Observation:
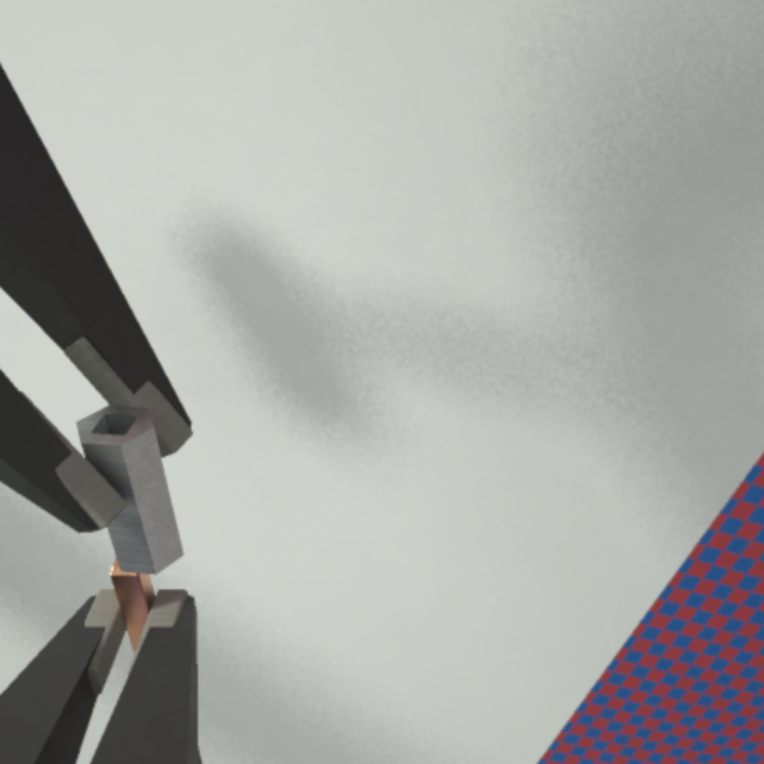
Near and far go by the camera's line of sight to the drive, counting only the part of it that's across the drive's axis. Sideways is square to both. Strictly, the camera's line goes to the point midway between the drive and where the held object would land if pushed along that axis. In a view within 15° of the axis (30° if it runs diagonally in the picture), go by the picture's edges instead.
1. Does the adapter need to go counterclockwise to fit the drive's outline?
Yes
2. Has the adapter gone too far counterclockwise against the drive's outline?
No
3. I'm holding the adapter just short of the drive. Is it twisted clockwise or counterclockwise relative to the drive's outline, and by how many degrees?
Clockwise, 8 degrees.
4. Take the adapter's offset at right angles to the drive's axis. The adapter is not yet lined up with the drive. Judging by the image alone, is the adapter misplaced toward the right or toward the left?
Toward the right
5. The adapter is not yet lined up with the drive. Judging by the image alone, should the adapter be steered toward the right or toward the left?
Toward the left
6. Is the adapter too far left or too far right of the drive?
right
